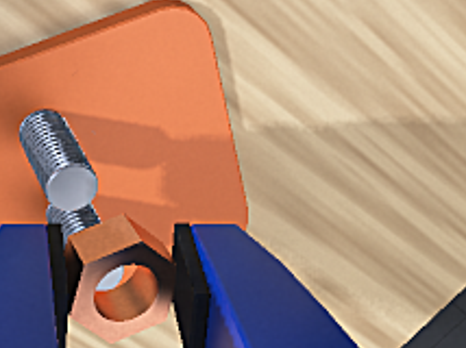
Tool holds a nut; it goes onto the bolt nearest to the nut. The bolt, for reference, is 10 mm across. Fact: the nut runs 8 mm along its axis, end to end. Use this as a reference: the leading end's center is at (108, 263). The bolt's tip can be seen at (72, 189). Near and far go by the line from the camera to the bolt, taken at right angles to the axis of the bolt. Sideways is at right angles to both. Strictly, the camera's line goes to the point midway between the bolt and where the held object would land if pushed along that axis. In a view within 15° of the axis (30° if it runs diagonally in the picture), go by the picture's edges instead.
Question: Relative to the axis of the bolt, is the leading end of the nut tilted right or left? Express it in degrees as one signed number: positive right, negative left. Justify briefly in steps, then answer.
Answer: Leading end at (108, 263)
10 mm back along its center line: (129, 299)
If it were straight, that would be at (127, 301)
The difference has a component of 2.6 px right
At about 6.68 px/mm, that's 2.6 / 6.68 = 0.4 mm
Its rear end leans asin(0.4 / 10) = 2° that way, so its leading end points left
So: -2
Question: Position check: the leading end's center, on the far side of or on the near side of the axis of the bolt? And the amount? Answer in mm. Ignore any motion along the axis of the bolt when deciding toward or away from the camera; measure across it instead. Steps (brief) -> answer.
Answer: Leading end at (108, 263), bolt at (72, 189)
Gap along the axis ≈ 21.0 mm
Pushed straight on, it lands at (73, 195)
Its miss has a component of 5.5 px to the far side
Scale that way ≈ 4.66 px/mm
Offset = 5.5 / 4.66 = 1.2 mm
So: far side, 1.2 mm
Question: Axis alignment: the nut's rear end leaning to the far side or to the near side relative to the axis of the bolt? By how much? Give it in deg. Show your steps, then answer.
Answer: Leading end at (108, 263)
10 mm back along its center line: (129, 299)
If it were straight, that would be at (127, 301)
The difference has a component of 0.9 px to the near side
At about 5.09 px/mm, that's 0.9 / 5.09 = 0.2 mm
Its rear end leans asin(0.2 / 10) = 1° that way, so its leading end points to the far side
So: near side, 1 degree
